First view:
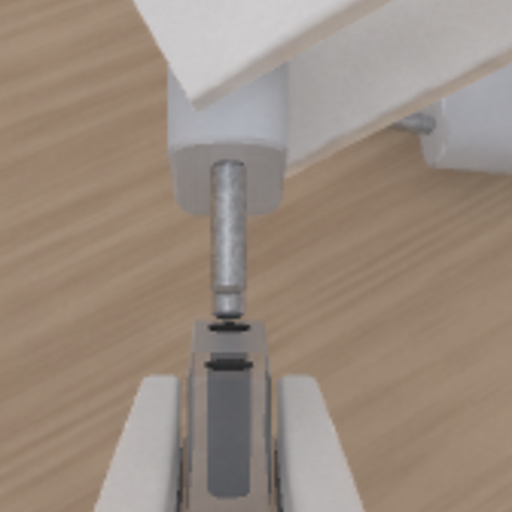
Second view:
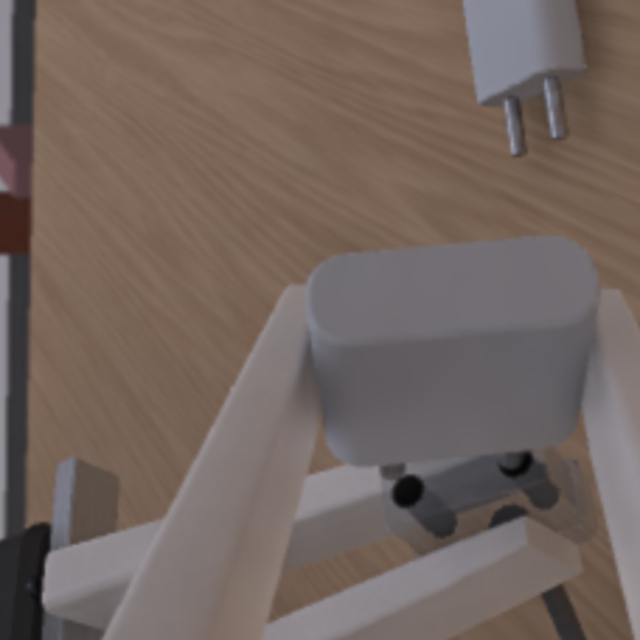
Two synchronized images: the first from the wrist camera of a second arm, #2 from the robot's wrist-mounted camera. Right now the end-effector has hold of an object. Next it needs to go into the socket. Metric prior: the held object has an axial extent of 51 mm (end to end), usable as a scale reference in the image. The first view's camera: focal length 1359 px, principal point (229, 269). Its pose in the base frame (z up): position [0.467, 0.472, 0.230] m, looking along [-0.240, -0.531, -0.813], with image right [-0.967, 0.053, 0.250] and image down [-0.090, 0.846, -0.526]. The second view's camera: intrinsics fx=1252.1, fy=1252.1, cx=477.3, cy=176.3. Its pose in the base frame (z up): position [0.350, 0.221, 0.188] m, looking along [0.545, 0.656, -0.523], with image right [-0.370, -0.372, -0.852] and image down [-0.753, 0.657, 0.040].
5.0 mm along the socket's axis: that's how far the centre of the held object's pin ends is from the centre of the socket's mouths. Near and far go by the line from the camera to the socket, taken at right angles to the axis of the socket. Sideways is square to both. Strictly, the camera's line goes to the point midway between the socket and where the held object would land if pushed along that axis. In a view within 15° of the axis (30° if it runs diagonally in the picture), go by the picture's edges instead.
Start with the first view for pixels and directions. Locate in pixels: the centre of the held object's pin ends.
(228, 305)

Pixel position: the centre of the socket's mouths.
(229, 345)

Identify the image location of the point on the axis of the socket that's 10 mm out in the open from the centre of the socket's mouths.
(229, 266)

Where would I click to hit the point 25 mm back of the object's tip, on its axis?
(228, 113)

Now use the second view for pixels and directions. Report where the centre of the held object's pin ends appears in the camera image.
(451, 463)

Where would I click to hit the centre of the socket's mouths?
(461, 476)

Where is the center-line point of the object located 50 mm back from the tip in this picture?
(453, 288)

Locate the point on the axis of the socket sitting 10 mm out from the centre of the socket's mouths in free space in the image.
(438, 452)

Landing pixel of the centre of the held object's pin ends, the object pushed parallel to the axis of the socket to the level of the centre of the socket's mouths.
(462, 474)

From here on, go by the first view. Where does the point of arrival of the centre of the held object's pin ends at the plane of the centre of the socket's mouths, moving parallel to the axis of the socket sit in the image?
(228, 344)

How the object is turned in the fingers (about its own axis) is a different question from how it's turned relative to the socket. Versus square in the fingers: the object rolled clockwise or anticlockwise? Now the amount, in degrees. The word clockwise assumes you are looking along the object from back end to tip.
anticlockwise, 7°

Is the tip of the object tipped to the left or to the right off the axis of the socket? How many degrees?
0°

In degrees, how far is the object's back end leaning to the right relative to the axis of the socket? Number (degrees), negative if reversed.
0

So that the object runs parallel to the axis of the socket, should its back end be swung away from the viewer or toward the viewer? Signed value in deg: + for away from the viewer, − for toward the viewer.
-22

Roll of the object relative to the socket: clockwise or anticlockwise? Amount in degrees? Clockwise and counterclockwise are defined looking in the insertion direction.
0°

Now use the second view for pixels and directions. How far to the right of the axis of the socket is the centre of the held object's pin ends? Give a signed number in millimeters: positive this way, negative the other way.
+0.3

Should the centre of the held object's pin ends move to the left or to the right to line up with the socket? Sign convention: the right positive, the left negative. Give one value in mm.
-0.3
